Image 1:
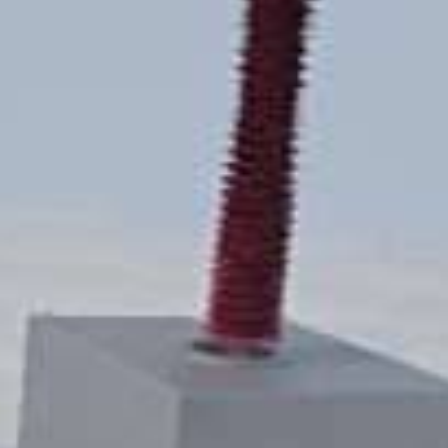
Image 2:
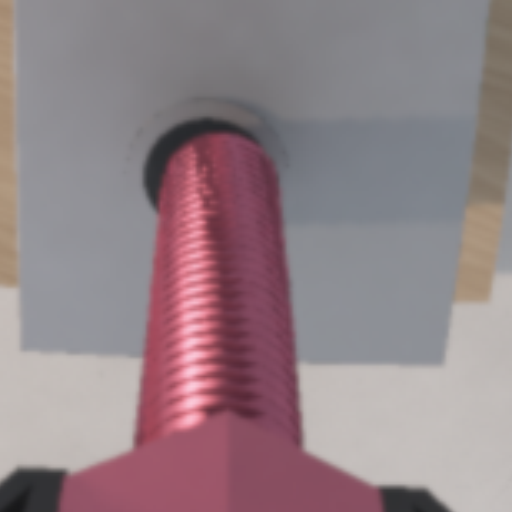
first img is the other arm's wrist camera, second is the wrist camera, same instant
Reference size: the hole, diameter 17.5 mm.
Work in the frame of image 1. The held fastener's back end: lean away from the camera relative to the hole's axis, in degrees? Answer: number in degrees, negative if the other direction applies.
0
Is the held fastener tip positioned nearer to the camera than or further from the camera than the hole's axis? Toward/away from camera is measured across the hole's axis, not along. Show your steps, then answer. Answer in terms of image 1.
Image 1: tip at (242, 337), hole at (232, 349)
Image 2: tip at (220, 185), hole at (207, 177)
Let g be the gap along the axis, d the offset away from image 1's camera, and s the offset to the right in image 1
s ≈ 1.6 mm
In image 1 it looks 2.4 mm out along the axis: 0.98 g + 0.18 d = 2.4
In image 2 it looks 1.0 mm out along the axis: 0.41 g - 0.78 d + 0.48 s = 1.0
Solving: g = 2.3 mm, d = 0.9 mm
Answer: Further
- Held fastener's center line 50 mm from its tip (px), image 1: (271, 72)
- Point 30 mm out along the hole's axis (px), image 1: (249, 192)
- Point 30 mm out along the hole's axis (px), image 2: (204, 285)
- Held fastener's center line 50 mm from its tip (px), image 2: (219, 396)
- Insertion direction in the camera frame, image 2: [0.07, -0.29, 0.95]
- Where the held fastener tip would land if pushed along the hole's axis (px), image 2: (220, 178)
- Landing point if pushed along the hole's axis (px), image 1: (240, 349)
